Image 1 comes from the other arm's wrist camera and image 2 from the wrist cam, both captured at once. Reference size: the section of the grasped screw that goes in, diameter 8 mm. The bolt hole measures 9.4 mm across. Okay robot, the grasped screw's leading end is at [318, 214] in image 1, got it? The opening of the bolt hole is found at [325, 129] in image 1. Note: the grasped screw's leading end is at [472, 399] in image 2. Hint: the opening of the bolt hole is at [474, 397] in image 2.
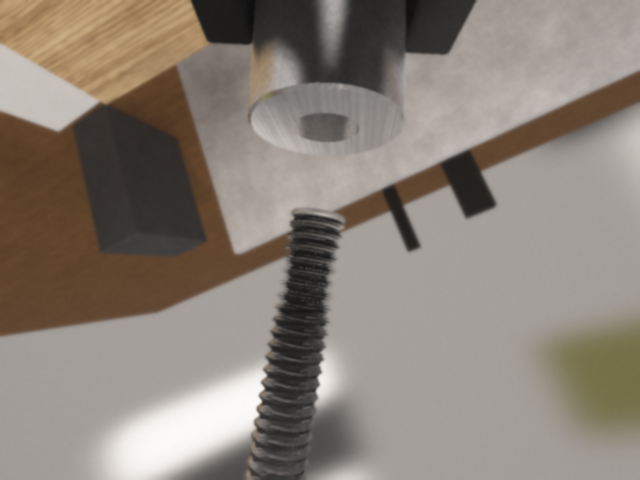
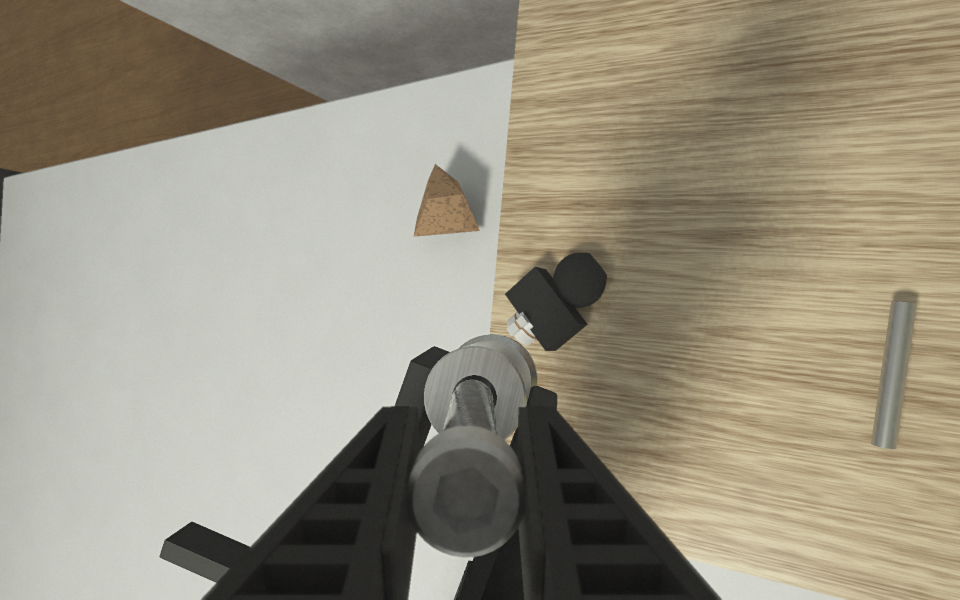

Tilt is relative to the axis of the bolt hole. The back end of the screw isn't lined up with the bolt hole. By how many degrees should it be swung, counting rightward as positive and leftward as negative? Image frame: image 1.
+7°
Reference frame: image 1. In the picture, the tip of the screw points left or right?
right
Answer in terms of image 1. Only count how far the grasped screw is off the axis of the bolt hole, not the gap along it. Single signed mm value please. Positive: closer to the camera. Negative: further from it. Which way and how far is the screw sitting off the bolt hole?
-1
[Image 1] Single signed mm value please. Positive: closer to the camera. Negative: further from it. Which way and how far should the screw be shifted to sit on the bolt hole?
1
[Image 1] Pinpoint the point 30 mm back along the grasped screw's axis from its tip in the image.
[281, 438]
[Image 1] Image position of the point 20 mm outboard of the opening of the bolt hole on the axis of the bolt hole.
[320, 271]
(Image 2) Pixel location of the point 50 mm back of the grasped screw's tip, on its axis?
[466, 482]
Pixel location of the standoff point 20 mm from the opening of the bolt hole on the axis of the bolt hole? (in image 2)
[461, 411]
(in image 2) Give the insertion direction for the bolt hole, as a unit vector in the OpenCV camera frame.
[0.11, 0.03, 0.99]
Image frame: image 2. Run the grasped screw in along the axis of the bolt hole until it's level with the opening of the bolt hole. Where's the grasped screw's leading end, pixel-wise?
[479, 392]
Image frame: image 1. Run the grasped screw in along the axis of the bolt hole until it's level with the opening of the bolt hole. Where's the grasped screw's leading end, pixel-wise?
[321, 133]
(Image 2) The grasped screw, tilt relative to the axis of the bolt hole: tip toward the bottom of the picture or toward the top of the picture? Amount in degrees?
Up, 3°
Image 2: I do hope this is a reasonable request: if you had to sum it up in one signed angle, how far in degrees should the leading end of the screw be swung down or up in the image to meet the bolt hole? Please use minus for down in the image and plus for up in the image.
-3°
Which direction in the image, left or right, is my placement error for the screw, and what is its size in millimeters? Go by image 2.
Right, 1 mm
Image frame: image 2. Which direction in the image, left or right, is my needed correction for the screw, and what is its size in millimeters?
Left, 1 mm
